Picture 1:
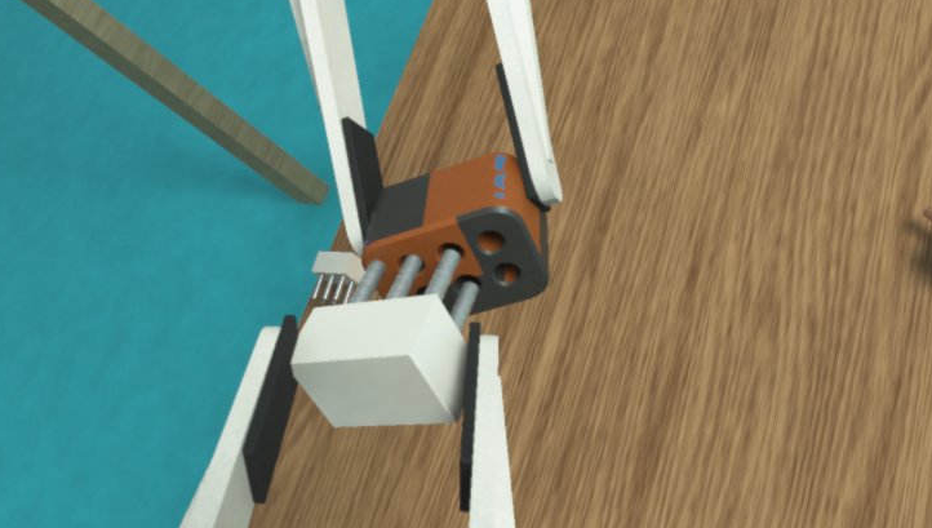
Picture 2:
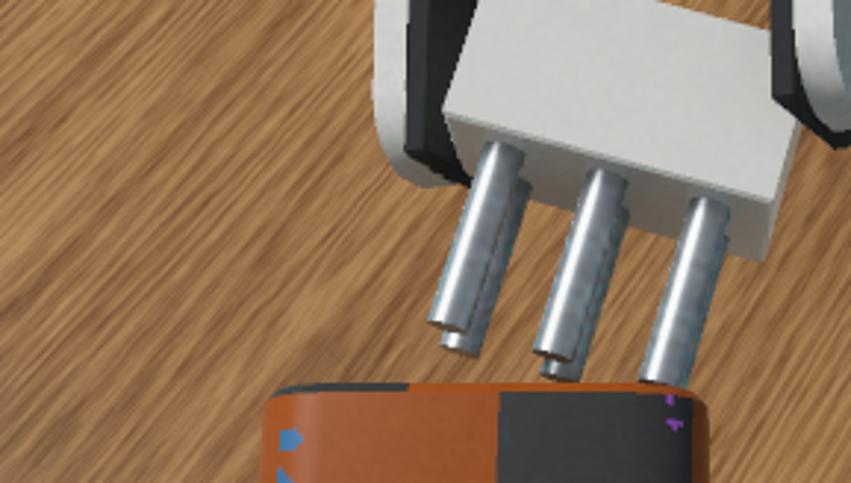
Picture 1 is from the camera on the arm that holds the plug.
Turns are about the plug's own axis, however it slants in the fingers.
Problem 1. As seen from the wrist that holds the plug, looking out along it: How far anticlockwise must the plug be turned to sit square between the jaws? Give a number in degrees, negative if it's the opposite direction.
-26
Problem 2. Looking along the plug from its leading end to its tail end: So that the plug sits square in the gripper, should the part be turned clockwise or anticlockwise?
Anticlockwise
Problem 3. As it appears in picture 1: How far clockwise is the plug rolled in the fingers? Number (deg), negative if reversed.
-26
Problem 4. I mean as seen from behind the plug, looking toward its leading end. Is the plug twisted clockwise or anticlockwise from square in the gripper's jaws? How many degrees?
Anticlockwise, 26 degrees
